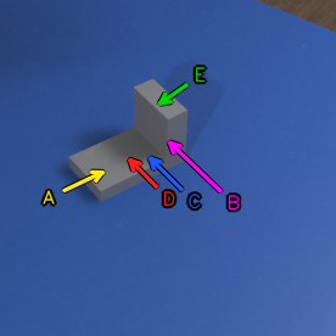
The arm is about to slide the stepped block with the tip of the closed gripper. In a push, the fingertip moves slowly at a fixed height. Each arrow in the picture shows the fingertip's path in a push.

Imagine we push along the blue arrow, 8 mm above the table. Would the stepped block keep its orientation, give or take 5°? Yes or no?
Yes
